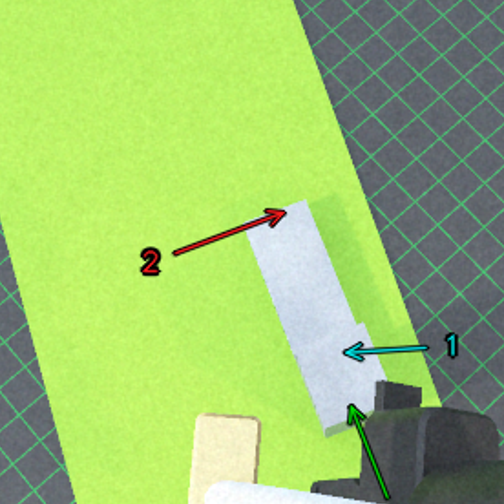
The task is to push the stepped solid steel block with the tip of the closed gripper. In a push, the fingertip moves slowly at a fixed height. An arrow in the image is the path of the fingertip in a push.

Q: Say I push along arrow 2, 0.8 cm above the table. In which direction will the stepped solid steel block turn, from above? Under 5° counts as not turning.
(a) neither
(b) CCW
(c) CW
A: c
